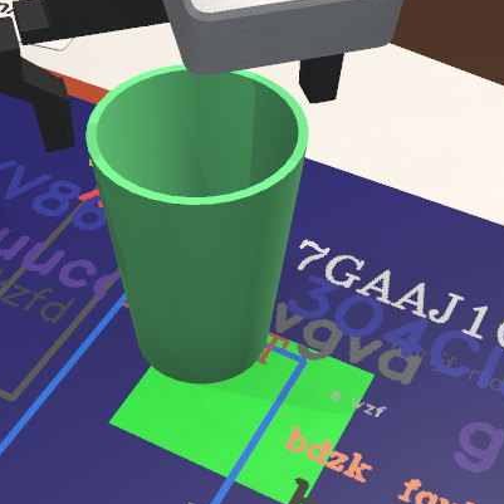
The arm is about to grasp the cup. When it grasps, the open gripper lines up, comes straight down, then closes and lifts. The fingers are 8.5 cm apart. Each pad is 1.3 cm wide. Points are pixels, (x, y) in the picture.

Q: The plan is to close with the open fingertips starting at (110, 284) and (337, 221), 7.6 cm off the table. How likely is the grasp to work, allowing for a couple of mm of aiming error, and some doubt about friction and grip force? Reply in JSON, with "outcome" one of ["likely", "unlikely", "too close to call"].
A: {"outcome": "unlikely"}
